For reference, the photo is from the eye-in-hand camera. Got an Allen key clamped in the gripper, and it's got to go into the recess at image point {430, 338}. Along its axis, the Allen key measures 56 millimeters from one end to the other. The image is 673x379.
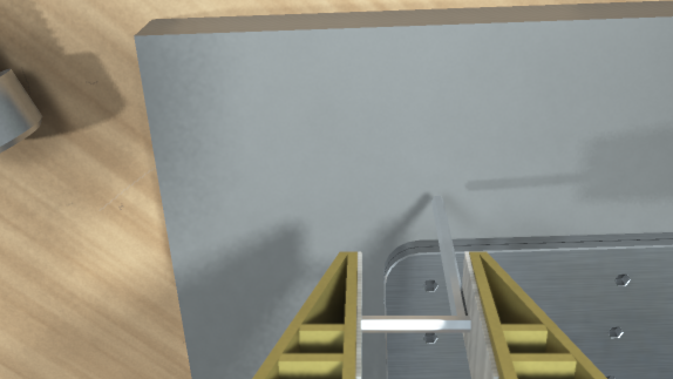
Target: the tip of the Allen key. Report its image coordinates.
[437, 200]
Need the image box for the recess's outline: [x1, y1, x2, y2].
[423, 332, 437, 343]
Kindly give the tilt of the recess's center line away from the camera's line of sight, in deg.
36
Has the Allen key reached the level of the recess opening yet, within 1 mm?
yes
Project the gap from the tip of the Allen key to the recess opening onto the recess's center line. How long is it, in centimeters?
0.02 cm
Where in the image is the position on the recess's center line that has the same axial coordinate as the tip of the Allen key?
[430, 338]
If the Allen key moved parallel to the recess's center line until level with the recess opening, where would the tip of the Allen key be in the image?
[437, 200]
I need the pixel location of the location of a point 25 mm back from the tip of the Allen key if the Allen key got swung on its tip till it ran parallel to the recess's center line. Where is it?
[446, 249]
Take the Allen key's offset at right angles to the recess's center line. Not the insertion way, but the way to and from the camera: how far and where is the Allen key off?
41.7 mm too close to the camera
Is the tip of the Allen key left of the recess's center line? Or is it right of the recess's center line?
right
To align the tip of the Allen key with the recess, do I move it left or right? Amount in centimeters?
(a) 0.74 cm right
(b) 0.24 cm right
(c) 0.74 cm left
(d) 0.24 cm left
c
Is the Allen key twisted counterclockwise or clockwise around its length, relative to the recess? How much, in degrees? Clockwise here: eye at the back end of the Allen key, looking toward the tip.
Hard to tell from this view: probably between 25° clockwise and 5° counterclockwise. A closer look or another angle would help.
